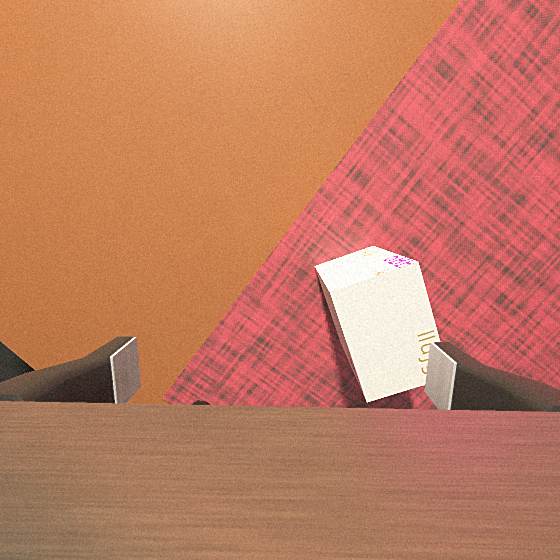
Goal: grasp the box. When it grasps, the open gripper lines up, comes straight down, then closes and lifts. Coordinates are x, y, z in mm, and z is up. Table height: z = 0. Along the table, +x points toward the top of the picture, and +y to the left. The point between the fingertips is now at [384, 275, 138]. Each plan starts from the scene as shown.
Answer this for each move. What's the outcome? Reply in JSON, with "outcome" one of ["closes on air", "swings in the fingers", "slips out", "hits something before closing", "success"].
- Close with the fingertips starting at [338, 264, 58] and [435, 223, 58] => {"outcome": "slips out"}
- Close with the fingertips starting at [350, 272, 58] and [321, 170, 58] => {"outcome": "slips out"}
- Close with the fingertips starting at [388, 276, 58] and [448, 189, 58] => {"outcome": "slips out"}
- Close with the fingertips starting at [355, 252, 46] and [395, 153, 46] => {"outcome": "success"}
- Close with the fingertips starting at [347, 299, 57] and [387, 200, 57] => {"outcome": "hits something before closing"}
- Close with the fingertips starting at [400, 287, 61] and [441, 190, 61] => {"outcome": "closes on air"}
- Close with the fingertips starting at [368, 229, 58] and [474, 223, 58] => {"outcome": "hits something before closing"}
